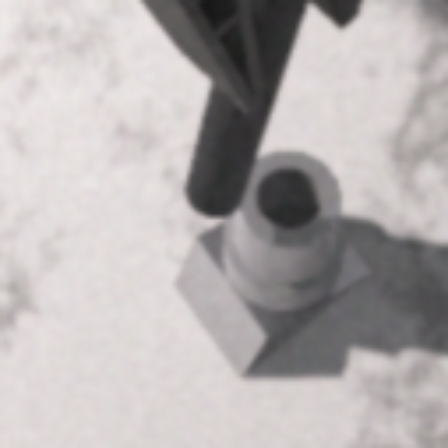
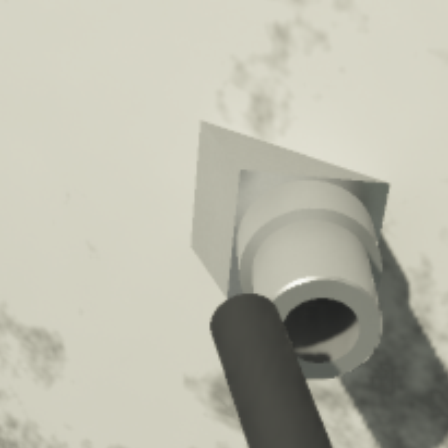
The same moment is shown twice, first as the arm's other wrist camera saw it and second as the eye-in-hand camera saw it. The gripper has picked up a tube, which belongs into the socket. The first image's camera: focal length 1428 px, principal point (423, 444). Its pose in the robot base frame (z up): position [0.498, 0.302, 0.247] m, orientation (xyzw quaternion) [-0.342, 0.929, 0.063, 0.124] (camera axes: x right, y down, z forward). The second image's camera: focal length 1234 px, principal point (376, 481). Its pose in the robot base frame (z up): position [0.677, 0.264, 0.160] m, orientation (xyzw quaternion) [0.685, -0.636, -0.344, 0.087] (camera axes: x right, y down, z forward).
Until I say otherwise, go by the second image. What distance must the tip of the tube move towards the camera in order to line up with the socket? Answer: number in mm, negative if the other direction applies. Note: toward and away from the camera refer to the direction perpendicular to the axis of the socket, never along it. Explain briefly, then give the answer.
The second image: tip at (245, 322), socket at (320, 331)
The first image: tip at (213, 192), socket at (289, 197)
Let g be the gap along the axis, d the offset away from the second image's camera, and s the offset to the right in the second image
s ≈ -10.6 mm
In the second image it looks -2.8 mm out along the axis: 0.57 g + 0.82 d + 0.04 s = -2.8
In the first image it looks -0.5 mm out along the axis: 0.42 g - 0.56 d + 0.71 s = -0.5
Solving: g = 6.7 mm, d = -7.5 mm
=> -7.5
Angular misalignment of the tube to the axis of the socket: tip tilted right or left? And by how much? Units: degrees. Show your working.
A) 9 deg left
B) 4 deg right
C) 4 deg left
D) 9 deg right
Tip at (245, 322)
20 mm back along its center line: (277, 413)
If it were straight, that would be at (252, 410)
The difference has a component of 25.0 px right
At about 7.84 px/mm, that's 25.0 / 7.84 = 3.2 mm
Its tail end leans asin(3.2 / 20) = 9° that way, so its tip points left
=> A
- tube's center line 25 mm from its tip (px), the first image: (237, 112)
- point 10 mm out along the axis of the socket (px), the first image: (291, 172)
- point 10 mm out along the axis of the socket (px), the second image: (327, 370)
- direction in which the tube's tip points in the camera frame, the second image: [-0.28, -0.67, 0.68]
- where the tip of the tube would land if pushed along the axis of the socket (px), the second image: (242, 296)
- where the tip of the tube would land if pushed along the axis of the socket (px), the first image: (214, 209)
